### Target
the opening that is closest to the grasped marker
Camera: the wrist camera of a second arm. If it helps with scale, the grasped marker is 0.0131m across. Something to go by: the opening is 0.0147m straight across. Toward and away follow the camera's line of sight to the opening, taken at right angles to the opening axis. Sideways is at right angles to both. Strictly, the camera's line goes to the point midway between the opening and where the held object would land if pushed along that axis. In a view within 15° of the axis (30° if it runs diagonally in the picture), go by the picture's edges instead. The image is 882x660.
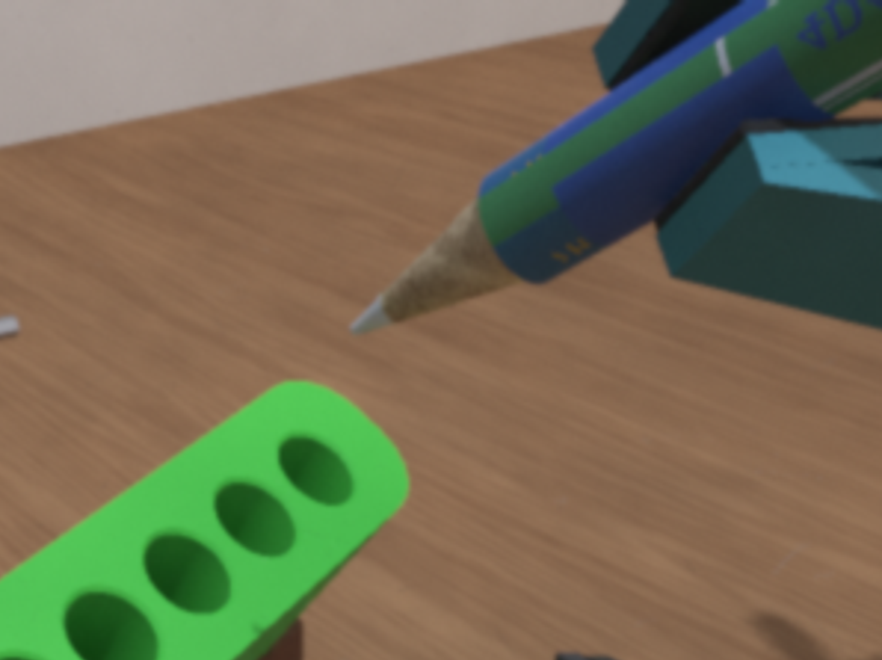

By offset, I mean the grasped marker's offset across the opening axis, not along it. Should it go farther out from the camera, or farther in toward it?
Farther out from the camera, 3.2 mm.
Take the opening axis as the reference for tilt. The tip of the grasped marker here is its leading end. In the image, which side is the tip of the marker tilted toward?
Left
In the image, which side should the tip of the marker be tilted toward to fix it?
Right
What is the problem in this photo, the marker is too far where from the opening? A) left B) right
A
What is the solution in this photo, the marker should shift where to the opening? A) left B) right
B
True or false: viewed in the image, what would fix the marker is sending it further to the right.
True
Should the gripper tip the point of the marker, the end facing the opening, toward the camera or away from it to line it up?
Toward the camera
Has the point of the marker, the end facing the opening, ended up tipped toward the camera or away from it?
Away from it
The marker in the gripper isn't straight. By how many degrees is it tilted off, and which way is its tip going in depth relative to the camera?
6°, tip away from the camera
